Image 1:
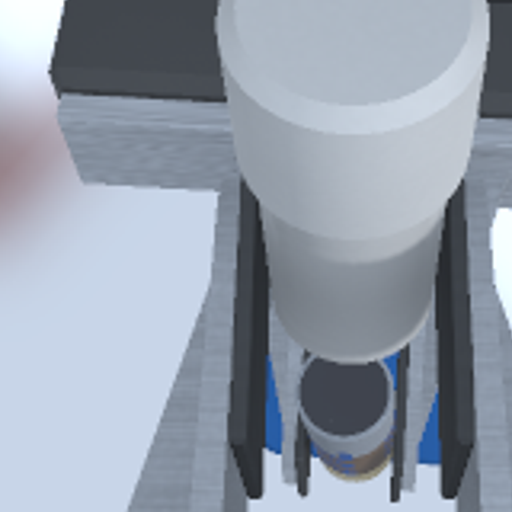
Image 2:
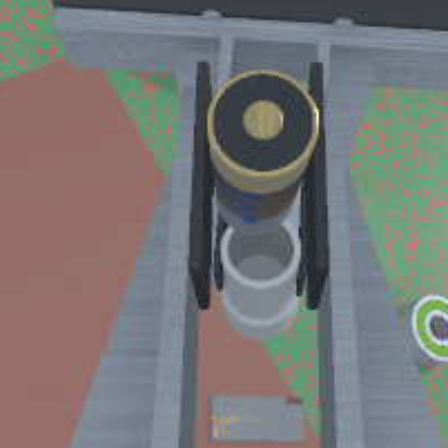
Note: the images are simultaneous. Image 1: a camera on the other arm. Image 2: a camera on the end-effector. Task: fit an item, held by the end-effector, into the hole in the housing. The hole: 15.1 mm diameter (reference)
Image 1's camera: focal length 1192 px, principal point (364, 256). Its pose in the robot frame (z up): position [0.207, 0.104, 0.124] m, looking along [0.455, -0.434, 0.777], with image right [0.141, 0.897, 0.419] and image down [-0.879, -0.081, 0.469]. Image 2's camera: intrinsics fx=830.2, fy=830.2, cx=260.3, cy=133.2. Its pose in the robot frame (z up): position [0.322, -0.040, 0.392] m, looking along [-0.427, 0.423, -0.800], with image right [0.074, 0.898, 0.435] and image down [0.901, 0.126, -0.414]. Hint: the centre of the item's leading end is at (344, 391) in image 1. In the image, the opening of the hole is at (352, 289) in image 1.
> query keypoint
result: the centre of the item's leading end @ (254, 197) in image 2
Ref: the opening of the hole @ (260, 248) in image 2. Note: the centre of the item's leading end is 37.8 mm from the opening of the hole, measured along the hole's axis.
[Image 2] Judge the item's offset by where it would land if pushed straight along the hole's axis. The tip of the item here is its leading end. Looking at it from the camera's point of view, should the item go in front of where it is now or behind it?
behind
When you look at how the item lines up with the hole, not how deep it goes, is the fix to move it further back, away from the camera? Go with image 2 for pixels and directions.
Yes
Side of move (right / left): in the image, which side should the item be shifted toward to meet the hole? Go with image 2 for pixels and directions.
Right
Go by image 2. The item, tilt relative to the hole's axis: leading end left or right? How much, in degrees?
left, 1 deg
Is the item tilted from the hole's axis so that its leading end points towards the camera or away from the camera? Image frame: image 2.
away
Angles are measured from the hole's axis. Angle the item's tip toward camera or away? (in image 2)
toward
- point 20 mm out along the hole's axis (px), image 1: (352, 356)
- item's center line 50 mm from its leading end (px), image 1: (355, 443)
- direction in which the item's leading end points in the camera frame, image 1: [-0.03, -0.30, -0.95]
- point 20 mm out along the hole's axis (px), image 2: (261, 219)
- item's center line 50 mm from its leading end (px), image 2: (263, 121)
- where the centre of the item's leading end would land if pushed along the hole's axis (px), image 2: (255, 257)
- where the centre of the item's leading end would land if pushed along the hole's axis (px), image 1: (342, 272)
